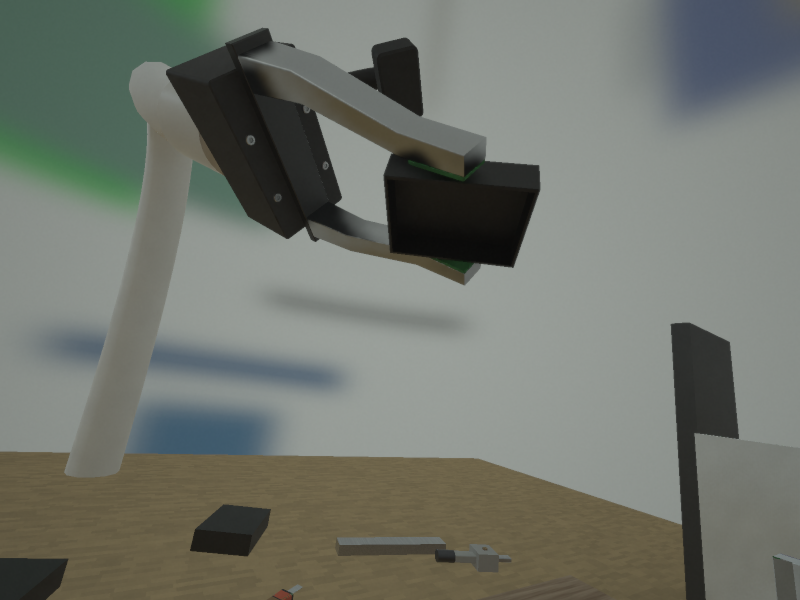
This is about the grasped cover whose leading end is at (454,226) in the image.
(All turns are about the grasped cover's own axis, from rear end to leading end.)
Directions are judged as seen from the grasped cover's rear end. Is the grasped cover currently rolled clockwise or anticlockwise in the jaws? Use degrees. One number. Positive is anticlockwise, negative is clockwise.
7

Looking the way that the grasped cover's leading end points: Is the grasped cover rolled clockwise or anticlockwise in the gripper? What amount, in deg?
anticlockwise, 7°
